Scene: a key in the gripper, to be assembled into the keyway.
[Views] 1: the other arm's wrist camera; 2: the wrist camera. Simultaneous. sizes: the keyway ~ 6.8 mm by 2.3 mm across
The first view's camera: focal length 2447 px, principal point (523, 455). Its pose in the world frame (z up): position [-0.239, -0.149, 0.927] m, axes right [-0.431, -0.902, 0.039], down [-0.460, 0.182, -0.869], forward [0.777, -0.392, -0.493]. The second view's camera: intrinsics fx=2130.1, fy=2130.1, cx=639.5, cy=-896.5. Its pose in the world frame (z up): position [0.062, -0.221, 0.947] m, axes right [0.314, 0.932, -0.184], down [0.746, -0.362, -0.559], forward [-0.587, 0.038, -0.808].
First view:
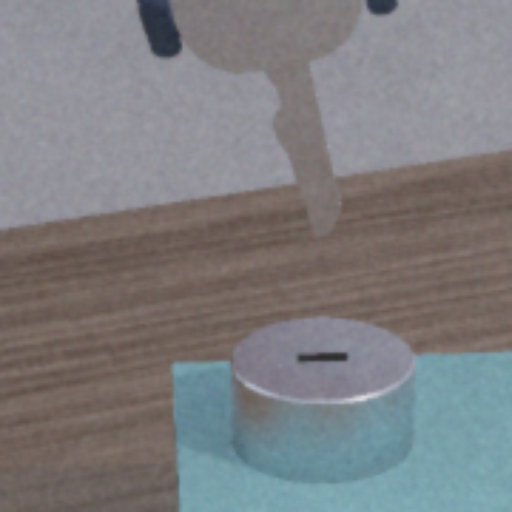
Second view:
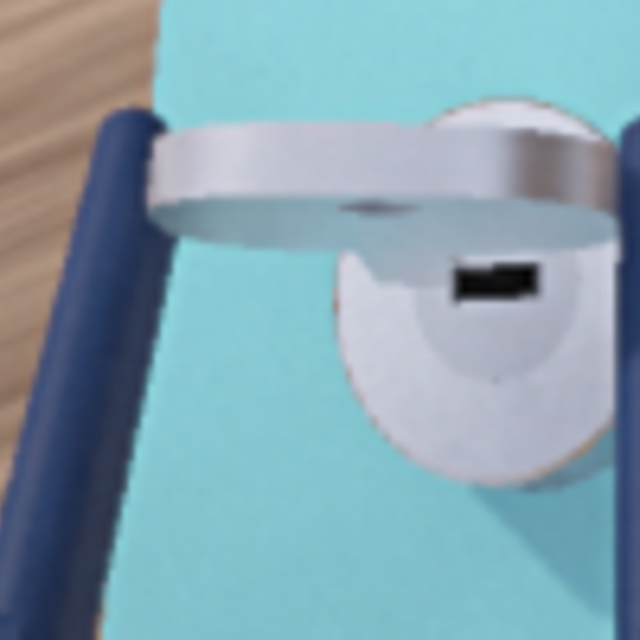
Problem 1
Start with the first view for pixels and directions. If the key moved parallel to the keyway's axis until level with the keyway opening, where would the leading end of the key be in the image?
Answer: (321, 353)

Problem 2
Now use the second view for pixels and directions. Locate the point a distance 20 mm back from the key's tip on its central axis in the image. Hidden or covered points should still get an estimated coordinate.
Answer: (410, 231)

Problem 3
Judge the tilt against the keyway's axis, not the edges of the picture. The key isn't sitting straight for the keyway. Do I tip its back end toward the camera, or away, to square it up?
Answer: Away

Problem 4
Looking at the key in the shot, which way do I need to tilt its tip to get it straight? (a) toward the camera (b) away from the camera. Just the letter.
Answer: a

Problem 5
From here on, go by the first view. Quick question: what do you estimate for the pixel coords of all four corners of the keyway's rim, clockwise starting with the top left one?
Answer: (296, 354), (347, 352), (348, 360), (297, 362)

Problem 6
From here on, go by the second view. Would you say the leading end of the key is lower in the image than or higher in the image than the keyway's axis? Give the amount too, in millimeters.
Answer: 1.0 mm lower

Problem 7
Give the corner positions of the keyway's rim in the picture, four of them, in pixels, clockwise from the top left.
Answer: (451, 266), (542, 261), (542, 298), (450, 303)

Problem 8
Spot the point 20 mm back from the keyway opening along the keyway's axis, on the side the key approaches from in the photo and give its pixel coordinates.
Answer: (422, 247)

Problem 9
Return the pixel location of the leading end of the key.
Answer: (432, 270)

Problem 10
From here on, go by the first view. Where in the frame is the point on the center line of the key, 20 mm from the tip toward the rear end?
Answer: (289, 90)

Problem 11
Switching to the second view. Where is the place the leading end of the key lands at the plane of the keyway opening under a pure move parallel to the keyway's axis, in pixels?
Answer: (496, 299)

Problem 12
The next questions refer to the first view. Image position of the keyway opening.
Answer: (322, 357)

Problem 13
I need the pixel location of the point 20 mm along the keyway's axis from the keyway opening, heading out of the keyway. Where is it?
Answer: (322, 219)

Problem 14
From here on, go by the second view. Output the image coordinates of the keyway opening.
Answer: (496, 282)

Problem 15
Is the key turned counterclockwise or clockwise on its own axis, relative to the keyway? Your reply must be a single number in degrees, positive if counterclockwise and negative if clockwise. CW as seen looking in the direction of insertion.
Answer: -2

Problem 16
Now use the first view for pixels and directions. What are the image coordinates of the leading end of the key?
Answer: (321, 232)
